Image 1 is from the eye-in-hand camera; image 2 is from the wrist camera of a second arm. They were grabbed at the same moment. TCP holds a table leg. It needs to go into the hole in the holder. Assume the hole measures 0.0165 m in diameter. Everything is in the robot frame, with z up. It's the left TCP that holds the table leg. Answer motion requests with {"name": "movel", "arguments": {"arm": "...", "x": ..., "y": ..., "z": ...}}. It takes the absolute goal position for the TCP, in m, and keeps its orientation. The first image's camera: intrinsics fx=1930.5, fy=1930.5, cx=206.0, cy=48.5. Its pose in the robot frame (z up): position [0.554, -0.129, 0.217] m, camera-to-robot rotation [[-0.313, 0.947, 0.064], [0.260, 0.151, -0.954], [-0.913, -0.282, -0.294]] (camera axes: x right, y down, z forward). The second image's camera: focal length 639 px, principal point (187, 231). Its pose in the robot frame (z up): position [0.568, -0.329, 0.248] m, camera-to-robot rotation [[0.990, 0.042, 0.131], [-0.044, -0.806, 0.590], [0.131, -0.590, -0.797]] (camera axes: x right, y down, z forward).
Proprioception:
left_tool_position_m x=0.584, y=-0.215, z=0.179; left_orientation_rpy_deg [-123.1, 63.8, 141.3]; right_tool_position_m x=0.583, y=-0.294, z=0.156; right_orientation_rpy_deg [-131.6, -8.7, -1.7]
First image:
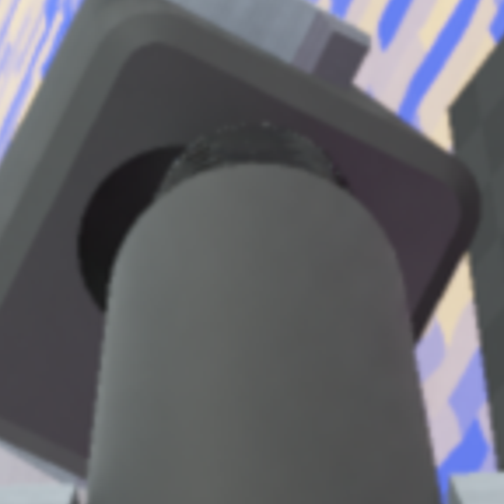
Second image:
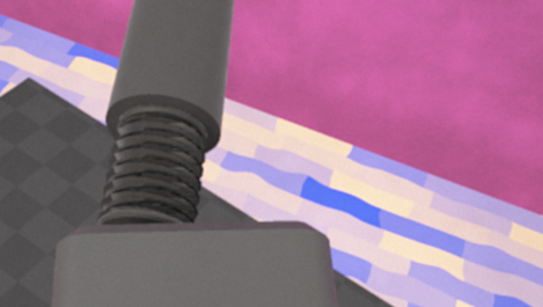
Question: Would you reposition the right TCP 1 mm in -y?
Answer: {"name": "movel", "arguments": {"arm": "right", "x": 0.583, "y": -0.295, "z": 0.156}}
